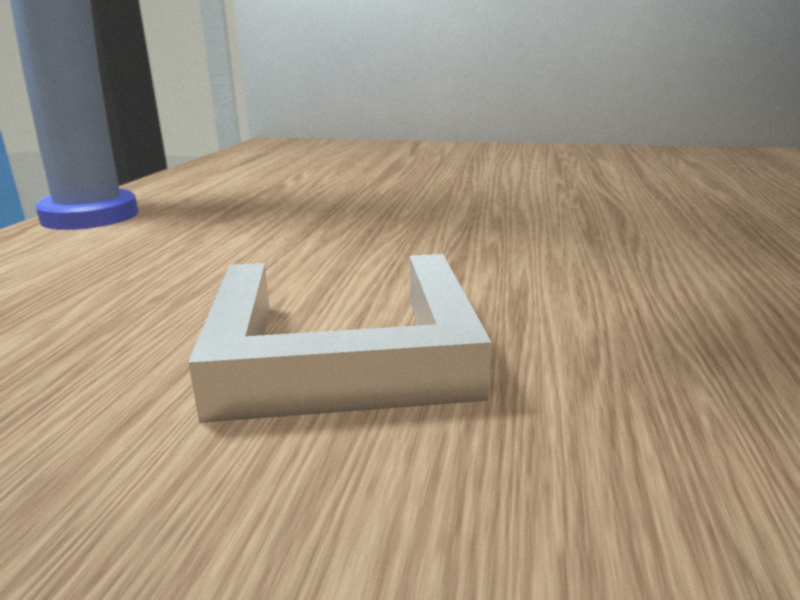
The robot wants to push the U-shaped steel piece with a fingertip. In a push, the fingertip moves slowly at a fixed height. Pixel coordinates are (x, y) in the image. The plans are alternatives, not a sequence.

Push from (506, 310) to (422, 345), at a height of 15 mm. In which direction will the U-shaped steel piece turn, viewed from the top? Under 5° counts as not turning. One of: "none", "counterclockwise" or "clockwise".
clockwise

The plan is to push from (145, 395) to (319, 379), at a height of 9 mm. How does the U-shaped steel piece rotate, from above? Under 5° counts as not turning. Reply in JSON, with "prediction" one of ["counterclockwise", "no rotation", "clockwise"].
{"prediction": "counterclockwise"}

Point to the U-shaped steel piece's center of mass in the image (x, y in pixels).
(342, 335)

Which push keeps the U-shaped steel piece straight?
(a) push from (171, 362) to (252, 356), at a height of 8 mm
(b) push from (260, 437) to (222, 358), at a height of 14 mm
(a)
